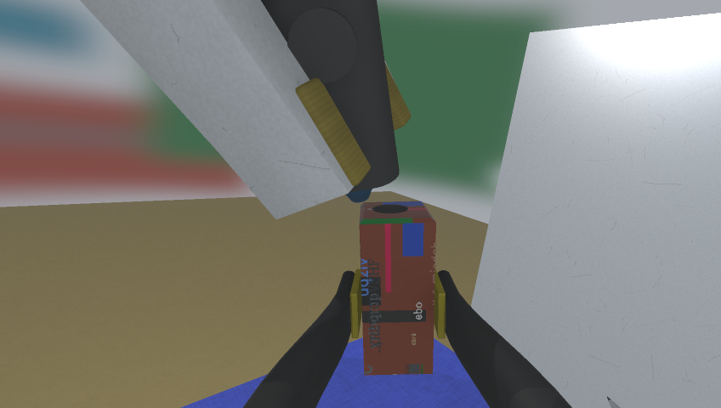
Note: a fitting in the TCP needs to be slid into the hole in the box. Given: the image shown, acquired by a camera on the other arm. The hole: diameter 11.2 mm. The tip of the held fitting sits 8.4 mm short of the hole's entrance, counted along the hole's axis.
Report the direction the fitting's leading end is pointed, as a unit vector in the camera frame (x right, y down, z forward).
[0.17, 0.85, 0.50]

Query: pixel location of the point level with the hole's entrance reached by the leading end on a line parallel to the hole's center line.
(360, 227)

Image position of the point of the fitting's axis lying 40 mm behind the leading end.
(327, 36)

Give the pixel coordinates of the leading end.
(359, 197)

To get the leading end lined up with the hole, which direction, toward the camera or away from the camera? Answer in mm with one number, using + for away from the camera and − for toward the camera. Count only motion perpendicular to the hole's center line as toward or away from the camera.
19.7

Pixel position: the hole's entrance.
(390, 208)

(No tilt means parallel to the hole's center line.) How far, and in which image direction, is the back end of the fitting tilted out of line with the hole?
8° to the left

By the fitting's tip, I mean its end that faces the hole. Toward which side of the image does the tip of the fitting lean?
Right

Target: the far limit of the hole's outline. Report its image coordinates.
(389, 204)

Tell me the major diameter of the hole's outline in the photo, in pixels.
34 px

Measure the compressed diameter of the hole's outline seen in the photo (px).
9 px

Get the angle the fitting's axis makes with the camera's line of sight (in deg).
61°

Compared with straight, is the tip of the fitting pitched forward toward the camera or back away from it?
The tip is pitched back away from the camera.

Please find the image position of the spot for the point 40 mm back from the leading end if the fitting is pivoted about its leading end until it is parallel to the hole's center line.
(354, 36)

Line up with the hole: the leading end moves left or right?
Right
